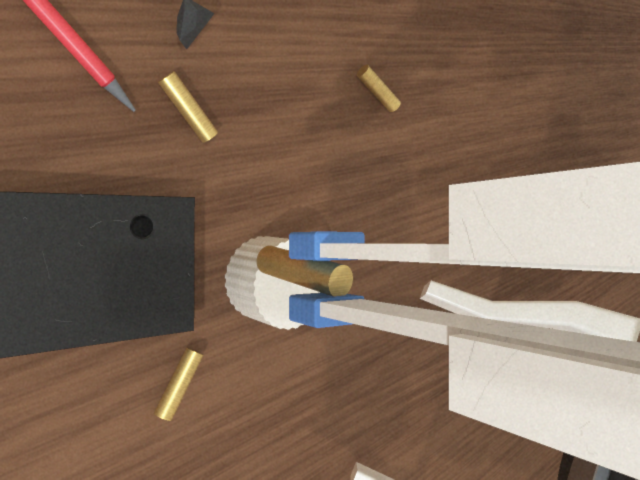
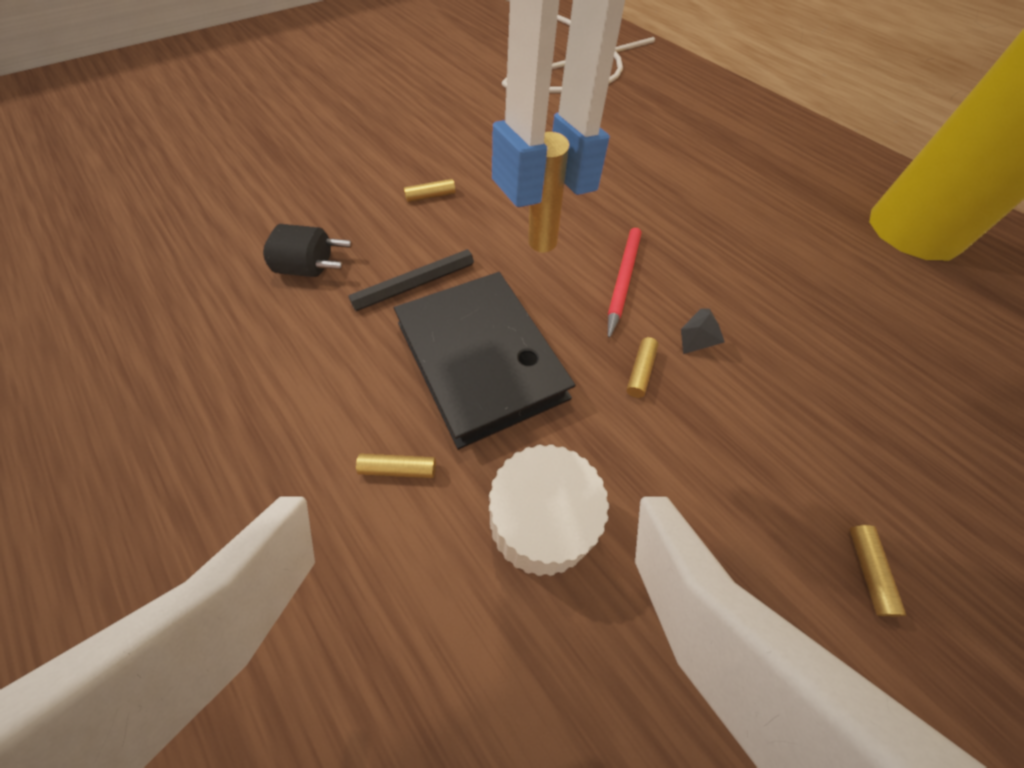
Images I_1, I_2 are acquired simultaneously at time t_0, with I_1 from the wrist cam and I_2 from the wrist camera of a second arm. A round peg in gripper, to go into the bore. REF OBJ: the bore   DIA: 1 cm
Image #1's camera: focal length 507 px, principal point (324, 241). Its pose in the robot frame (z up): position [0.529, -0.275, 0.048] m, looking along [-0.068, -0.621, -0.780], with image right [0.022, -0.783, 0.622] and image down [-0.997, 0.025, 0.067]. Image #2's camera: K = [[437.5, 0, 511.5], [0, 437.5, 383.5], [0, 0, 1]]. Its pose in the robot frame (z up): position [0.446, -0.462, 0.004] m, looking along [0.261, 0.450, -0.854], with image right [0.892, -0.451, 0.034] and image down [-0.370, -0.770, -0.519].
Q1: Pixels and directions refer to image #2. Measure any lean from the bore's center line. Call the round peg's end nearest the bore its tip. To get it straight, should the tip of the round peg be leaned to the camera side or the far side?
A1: Lean it 6.4° to the camera side.

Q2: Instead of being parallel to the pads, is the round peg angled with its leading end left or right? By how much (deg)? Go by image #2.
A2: Right, 8.7°

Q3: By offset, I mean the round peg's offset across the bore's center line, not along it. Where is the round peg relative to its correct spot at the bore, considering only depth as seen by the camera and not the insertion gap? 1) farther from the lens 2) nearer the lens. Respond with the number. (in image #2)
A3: 2

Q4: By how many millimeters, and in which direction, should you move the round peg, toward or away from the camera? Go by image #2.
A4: 14.0 mm away from the camera

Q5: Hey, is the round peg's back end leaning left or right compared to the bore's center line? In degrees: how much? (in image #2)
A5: Left, 1.8°
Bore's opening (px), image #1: (142, 226)
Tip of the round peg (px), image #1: (268, 259)
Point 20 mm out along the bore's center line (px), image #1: (159, 228)
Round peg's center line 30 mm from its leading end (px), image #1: (329, 278)
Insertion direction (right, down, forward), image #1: [-0.62, -0.07, 0.78]
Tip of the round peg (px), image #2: (542, 241)
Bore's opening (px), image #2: (527, 357)
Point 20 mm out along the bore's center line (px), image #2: (530, 333)
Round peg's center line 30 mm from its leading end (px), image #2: (549, 160)
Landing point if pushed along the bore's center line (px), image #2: (526, 380)
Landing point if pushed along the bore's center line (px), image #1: (168, 241)
